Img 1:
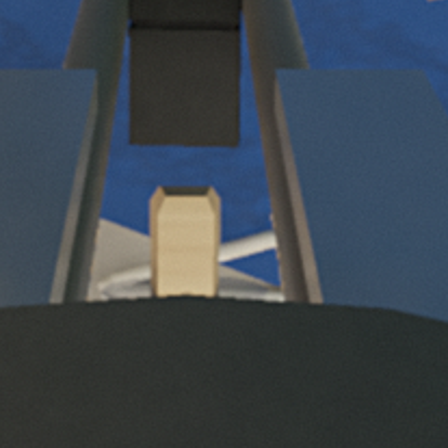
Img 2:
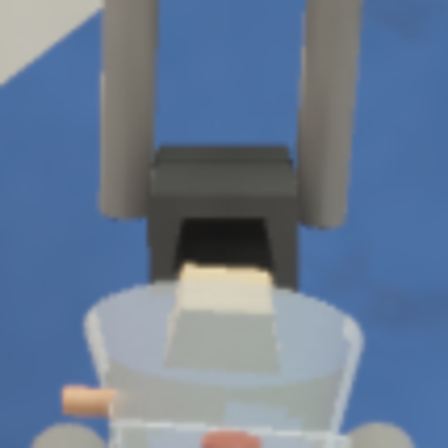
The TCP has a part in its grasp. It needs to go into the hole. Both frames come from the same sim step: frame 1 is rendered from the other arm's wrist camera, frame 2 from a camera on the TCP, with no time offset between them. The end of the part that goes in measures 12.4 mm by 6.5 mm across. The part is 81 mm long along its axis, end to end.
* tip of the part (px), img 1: [185, 191]
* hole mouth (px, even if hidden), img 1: [185, 133]
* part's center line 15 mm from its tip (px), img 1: [185, 271]
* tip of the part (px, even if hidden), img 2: [224, 290]
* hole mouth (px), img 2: [223, 245]
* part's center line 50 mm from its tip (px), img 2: [224, 427]
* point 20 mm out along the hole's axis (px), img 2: [223, 286]
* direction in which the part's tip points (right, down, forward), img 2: [-0.02, -0.31, 0.95]
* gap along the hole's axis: 11.4 mm
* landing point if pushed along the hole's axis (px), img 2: [224, 266]
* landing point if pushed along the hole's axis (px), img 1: [186, 128]
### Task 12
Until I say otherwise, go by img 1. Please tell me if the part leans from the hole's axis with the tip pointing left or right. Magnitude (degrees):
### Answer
0°
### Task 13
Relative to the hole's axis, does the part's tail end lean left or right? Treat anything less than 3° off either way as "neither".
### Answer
neither
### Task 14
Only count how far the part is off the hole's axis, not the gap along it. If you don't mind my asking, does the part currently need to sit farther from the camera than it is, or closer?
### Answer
closer
